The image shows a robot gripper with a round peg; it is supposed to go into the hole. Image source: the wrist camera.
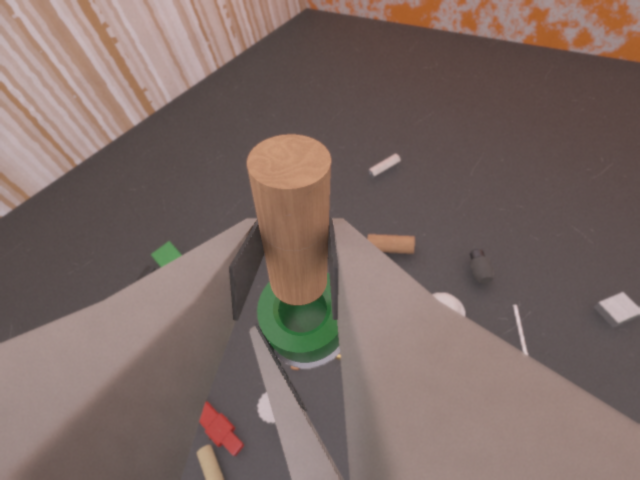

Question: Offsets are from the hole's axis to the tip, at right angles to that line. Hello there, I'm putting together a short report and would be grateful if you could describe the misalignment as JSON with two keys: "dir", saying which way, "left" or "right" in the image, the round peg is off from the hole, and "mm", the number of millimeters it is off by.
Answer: {"dir": "right", "mm": 2.0}
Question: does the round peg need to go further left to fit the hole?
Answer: yes
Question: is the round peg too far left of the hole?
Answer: no
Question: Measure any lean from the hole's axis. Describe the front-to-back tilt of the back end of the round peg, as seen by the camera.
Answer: Leaning away from the camera
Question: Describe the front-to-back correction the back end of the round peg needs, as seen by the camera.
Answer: Leaning toward the camera
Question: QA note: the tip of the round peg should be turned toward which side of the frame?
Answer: Right
